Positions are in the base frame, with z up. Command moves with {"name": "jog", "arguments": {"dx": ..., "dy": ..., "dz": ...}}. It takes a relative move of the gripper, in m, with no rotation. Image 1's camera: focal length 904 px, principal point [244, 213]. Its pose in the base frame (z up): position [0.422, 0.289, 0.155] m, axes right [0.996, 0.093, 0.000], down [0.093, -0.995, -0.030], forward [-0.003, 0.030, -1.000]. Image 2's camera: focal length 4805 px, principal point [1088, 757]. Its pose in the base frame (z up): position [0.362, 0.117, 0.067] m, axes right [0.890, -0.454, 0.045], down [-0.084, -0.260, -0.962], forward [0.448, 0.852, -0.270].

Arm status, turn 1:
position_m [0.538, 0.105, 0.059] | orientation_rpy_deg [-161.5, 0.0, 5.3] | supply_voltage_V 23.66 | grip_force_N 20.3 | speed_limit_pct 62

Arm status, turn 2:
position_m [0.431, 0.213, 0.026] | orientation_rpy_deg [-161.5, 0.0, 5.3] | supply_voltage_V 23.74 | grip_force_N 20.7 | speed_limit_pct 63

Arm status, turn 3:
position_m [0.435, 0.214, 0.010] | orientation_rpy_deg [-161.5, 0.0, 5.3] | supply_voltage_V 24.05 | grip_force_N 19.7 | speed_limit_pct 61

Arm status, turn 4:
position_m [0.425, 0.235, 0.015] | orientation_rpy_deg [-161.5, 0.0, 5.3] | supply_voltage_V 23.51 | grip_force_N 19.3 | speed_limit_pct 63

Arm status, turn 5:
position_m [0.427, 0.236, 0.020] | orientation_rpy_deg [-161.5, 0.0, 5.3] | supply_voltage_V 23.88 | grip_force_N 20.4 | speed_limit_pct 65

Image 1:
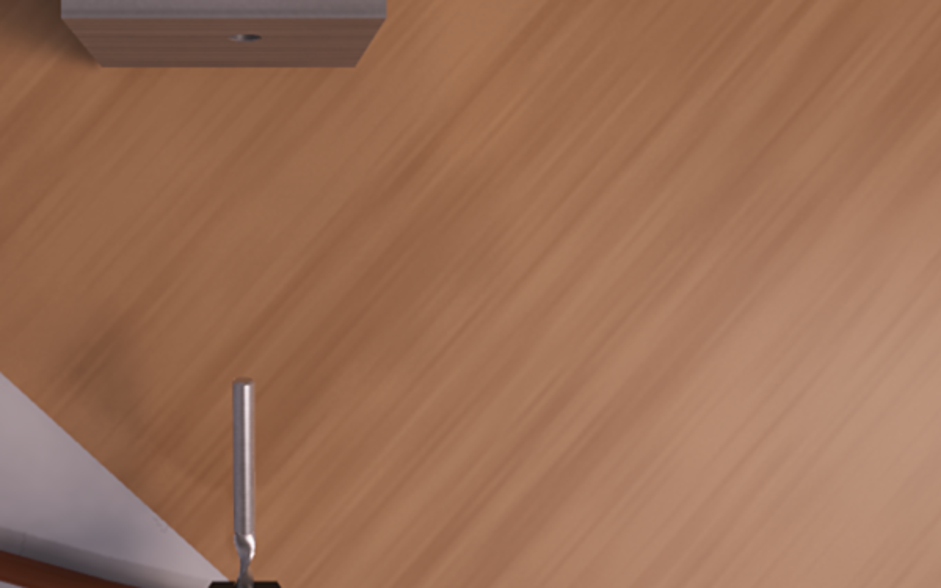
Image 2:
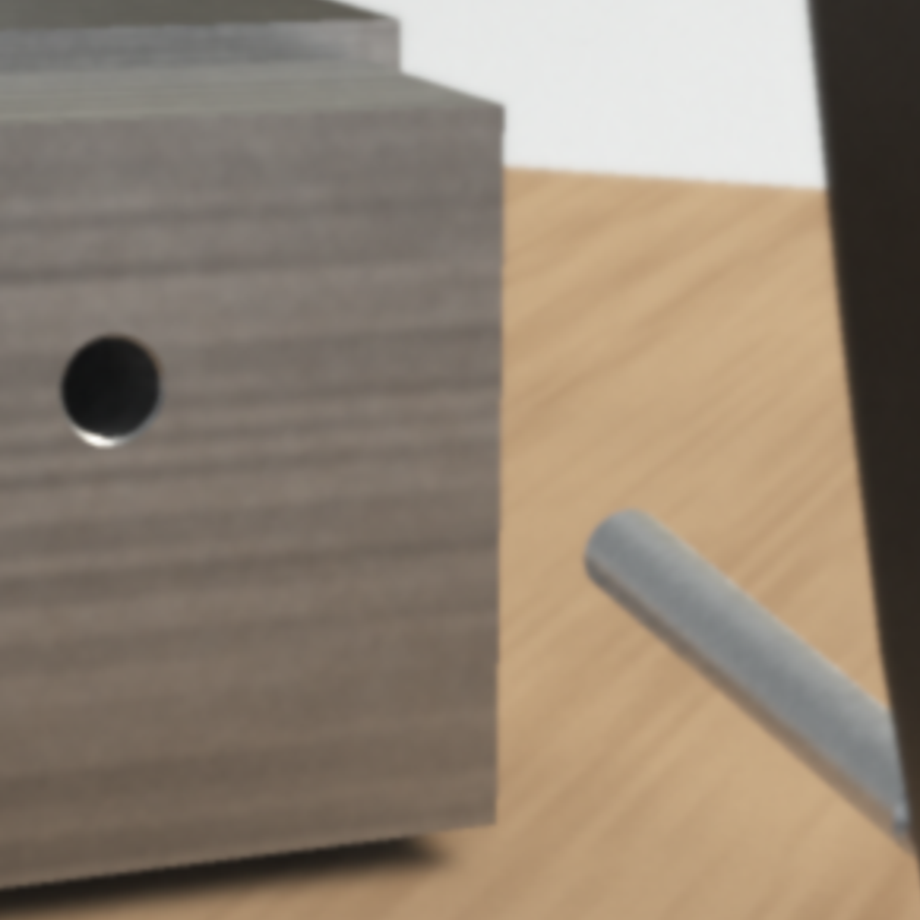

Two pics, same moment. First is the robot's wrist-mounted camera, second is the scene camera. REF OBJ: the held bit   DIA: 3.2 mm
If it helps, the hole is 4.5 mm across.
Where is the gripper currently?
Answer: [0.427, 0.236, 0.020]

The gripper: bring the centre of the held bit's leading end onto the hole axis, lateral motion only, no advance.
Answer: {"name": "jog", "arguments": {"dx": 0.000, "dy": 0.000, "dz": -0.004}}
